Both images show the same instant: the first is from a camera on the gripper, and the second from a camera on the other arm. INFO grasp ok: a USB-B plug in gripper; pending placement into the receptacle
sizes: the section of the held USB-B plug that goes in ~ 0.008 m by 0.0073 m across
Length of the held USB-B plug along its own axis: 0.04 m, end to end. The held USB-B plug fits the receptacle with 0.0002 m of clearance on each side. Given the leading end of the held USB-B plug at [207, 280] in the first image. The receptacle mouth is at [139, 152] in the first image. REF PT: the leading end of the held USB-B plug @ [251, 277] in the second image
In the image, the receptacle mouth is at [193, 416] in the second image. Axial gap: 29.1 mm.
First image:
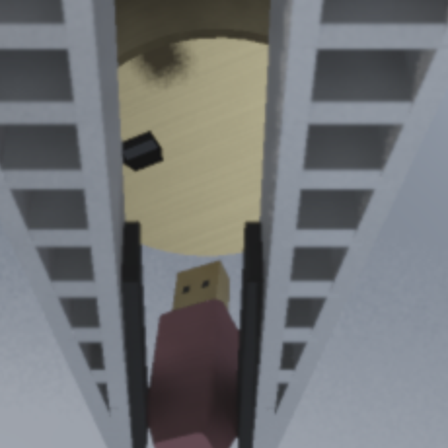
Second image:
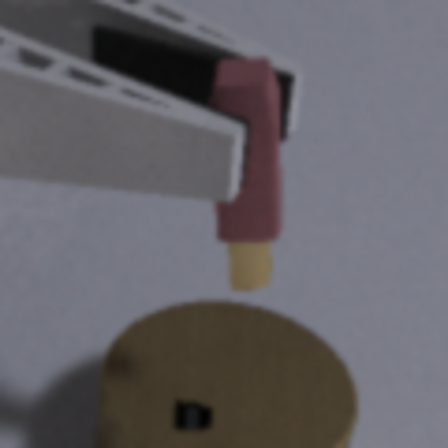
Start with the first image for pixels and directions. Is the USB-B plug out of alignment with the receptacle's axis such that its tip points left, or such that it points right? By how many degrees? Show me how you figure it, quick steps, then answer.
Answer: Tip at [207, 280]
30 mm back along its center line: [193, 405]
If it were straight, that would be at [213, 425]
The difference has a component of 20.6 px left
At about 6.43 px/mm, that's 20.6 / 6.43 = 3.2 mm
Its back end leans asin(3.2 / 30) = 6° that way, so its tip points right
=> Right, 6 deg
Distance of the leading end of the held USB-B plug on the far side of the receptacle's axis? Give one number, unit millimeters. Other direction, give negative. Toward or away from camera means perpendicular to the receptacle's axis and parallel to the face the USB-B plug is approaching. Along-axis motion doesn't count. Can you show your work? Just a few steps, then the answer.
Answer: The first image: tip at [207, 280], receptacle at [139, 152]
The second image: tip at [251, 277], receptacle at [193, 416]
Let g be the gap along the axis, d the offset away from the first image's camera, and s the offset to the right in the first image
s ≈ 11.4 mm
In the first image it looks 21.3 mm out along the axis: 0.67 g + 0.74 d - 0.03 s = 21.3
In the second image it looks 27.2 mm out along the axis: 0.7 g - 0.26 d + 0.67 s = 27.2
Solving: g = 29.0 mm, d = 3.0 mm
=> 3.0
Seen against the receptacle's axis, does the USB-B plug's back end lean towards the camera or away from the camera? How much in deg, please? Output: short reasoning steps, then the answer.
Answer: If it were straight, the USB-B plug would be seen about 49° from end-on
It's seen about 40° from end-on
Its back end leans 49 - 40 = 9° towards the camera, so its tip points away from the camera
=> Towards, 9 deg
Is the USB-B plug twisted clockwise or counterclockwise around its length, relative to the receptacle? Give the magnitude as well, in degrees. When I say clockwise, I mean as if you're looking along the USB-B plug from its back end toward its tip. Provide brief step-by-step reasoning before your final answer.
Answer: Across its tip, its midline runs from [185, 287] to [228, 274]
Matched to the receptacle, that would run from [186, 287] to [228, 274]
So it's rolled about 2° clockwise
=> Clockwise, 2 deg
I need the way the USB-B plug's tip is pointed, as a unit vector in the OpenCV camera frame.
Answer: [0.08, -0.73, 0.68]
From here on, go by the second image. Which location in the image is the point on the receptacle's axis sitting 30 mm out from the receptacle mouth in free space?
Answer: [211, 300]
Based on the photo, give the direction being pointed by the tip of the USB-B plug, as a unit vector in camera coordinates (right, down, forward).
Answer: [0.13, 0.65, 0.75]
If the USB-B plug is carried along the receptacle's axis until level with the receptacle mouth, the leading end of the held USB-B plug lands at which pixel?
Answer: [229, 388]
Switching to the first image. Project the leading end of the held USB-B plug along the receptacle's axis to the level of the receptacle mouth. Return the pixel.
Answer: [201, 162]
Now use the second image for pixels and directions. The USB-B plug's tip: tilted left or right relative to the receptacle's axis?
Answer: Right
